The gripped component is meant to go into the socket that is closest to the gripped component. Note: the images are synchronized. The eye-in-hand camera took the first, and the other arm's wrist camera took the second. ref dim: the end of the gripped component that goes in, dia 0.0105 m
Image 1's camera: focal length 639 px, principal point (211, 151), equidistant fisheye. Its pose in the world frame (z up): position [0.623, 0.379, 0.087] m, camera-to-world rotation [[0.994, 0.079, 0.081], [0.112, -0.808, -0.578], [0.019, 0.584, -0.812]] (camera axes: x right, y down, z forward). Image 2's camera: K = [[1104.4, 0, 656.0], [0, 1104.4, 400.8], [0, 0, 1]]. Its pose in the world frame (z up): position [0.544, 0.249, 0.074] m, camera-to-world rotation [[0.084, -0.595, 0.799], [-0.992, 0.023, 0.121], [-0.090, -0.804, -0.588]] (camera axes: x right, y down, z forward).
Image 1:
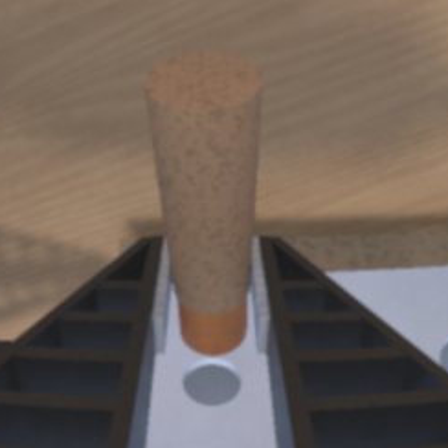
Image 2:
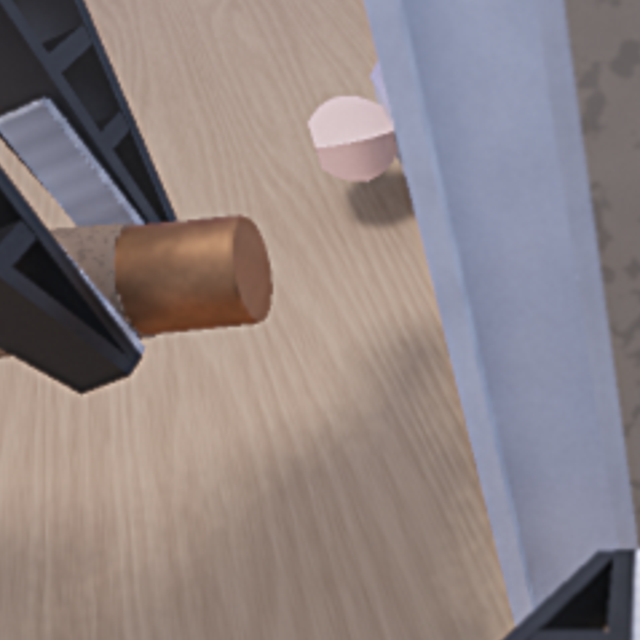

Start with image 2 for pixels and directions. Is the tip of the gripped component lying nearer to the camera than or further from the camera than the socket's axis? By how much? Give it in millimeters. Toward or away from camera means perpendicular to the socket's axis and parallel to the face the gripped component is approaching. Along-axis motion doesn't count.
2.3 mm nearer
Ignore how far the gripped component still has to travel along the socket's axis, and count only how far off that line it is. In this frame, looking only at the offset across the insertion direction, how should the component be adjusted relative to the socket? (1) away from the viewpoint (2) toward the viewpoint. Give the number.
1
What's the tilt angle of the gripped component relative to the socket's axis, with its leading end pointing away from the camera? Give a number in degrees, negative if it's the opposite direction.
2
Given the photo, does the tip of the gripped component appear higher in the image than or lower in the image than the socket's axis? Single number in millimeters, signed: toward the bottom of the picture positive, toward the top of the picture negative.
-4.5
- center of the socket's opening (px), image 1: (212, 381)
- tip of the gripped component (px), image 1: (213, 330)
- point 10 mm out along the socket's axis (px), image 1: (212, 350)
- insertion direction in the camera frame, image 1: [0.00, 0.81, 0.58]
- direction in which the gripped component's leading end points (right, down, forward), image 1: [0.03, 0.81, 0.59]
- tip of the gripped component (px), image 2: (253, 269)
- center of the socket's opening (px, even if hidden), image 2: (491, 293)
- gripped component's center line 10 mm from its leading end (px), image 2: (150, 279)
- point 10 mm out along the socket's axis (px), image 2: (390, 303)
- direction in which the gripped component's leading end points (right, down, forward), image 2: [0.99, -0.10, 0.00]
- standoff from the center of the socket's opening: 22.2 mm
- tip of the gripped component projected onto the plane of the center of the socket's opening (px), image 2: (482, 247)
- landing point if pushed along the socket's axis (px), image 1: (213, 403)
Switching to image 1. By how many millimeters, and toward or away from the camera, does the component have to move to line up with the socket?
5.0 mm away from the camera.
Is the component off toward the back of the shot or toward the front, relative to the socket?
Toward the front
